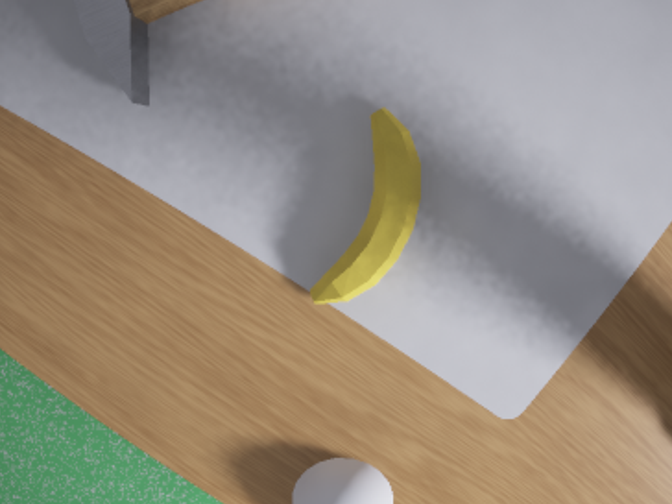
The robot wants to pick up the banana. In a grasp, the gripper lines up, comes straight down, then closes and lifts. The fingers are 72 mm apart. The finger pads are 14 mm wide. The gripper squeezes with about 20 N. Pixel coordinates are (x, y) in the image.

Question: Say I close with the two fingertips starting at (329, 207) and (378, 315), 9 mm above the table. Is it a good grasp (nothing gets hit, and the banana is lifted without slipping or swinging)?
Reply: Yes.
